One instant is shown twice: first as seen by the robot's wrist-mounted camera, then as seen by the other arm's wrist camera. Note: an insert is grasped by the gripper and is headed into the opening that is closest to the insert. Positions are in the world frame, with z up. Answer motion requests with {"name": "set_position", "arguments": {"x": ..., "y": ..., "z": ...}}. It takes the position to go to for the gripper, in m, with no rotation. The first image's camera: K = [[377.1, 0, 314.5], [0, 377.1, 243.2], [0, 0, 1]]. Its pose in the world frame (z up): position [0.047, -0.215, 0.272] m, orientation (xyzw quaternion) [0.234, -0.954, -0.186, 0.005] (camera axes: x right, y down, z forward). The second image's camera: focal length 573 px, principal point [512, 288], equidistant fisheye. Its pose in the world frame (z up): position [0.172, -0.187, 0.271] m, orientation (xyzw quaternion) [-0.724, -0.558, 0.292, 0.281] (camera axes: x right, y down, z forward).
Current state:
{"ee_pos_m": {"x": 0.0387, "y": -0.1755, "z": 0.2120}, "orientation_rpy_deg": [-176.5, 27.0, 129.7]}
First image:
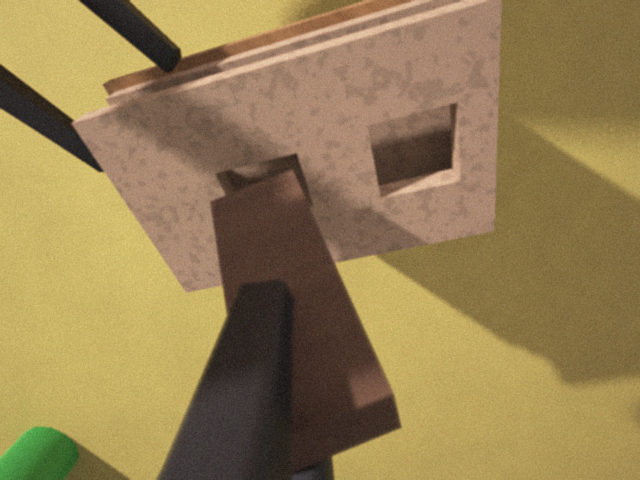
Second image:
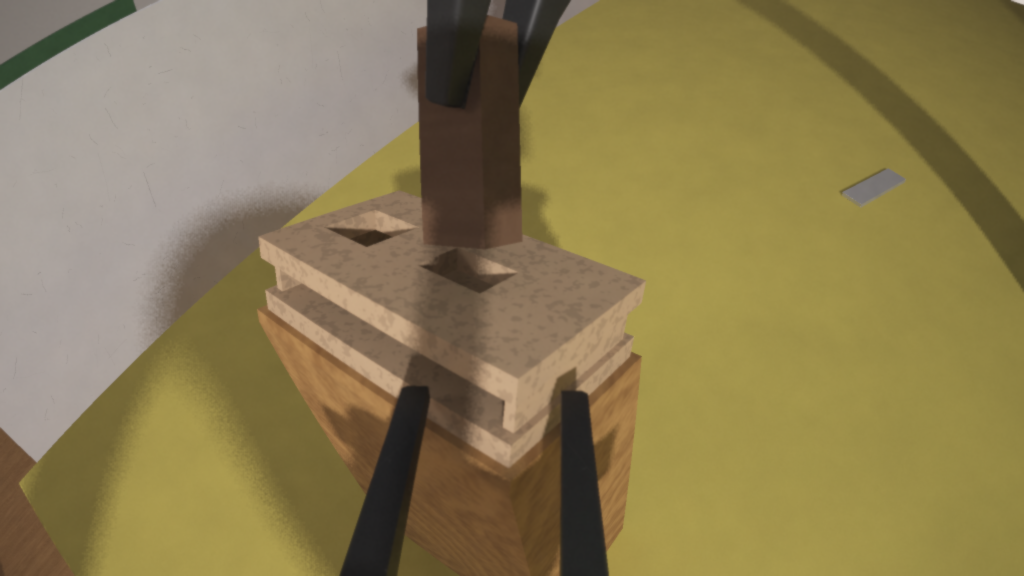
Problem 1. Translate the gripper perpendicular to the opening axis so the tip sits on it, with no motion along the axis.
{"name": "set_position", "arguments": {"x": 0.0387, "y": -0.1764, "z": 0.2122}}
